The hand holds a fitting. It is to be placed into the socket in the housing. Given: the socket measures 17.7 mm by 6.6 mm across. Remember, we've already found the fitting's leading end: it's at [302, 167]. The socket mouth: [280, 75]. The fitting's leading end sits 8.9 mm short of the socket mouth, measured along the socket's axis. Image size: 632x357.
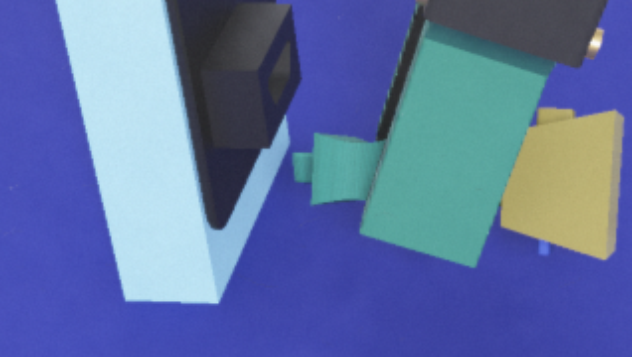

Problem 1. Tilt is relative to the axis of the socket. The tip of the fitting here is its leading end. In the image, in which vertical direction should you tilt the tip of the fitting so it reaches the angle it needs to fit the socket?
Down
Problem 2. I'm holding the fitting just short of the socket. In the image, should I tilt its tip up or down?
Down
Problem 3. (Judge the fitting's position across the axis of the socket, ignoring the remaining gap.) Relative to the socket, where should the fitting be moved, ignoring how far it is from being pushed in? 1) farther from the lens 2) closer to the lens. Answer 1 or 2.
1
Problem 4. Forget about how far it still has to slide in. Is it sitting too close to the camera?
Yes
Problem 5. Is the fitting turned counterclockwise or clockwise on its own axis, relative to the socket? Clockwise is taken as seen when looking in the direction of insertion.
Clockwise
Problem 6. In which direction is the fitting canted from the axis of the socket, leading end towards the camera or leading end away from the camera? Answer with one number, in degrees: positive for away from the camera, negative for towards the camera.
-1
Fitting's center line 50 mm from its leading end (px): [583, 183]
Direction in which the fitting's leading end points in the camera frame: [-0.99, -0.07, 0.11]
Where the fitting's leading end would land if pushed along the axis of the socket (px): [253, 166]
